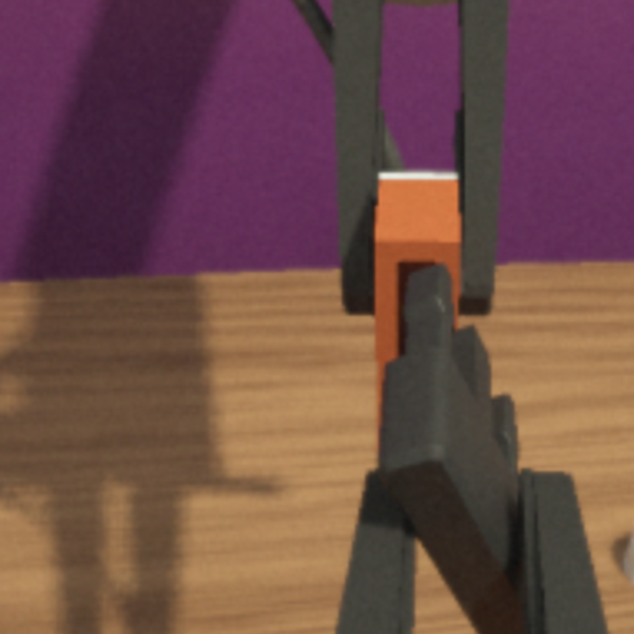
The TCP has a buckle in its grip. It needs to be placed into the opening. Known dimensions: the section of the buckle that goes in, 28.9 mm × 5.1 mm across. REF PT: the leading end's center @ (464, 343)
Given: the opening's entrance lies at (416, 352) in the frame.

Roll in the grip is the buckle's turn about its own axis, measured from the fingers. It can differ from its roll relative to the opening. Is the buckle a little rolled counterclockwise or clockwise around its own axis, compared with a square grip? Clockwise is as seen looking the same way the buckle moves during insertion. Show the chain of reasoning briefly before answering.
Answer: Across its leading end, its midline runs from (446, 349) to (482, 337)
Square in the fingers, that would run from (444, 343) to (483, 343)
So it's rolled about 23° counterclockwise
Answer: counterclockwise
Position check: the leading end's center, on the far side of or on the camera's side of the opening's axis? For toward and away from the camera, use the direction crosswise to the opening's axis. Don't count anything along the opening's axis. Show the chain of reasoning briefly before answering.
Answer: Leading end at (464, 343), opening at (416, 352)
Gap along the axis ≈ 10.3 mm
Pushed straight in, it lands at (462, 305)
Its miss has a component of 46.8 px towards the camera
Scale that way ≈ 6.1 px/mm
Offset = 46.8 / 6.1 = 7.7 mm
Answer: camera's side
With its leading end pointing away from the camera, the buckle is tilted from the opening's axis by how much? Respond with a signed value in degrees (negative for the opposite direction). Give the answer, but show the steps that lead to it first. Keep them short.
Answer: If it were straight, the buckle would be seen about 31° from end-on
It's seen about 38° from end-on
Its tail end leans 38 - 31 = 7° away from the camera, so its leading end points towards the camera
Answer: -7
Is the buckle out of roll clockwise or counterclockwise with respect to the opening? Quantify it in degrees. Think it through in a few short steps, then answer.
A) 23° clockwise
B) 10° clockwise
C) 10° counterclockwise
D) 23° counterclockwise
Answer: Across its leading end, its midline runs from (446, 349) to (482, 337)
Matched to the opening, that would run from (444, 343) to (483, 343)
So it's rolled about 23° counterclockwise
Answer: D
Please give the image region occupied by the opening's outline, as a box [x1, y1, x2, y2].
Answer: [395, 260, 438, 436]
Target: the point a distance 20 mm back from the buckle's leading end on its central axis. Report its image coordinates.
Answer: (465, 446)
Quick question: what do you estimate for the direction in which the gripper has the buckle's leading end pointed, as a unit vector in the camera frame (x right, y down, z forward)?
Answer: [0.02, -0.63, 0.77]
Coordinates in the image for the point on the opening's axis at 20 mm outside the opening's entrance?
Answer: (415, 434)
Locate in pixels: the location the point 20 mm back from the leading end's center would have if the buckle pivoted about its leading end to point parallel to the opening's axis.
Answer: (468, 431)
